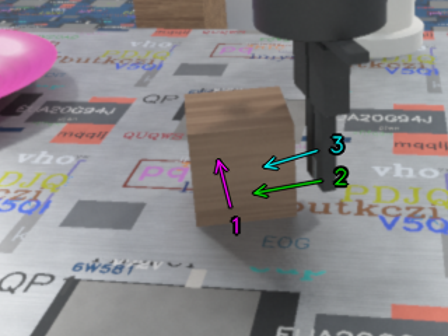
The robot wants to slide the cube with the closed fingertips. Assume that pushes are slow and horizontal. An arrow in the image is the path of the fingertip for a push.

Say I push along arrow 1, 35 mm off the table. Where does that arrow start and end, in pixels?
From [230, 206] to [218, 160]

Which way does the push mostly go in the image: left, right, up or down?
up

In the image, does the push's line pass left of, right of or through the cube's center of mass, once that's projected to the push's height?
Left of it

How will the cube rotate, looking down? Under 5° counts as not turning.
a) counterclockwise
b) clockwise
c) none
b
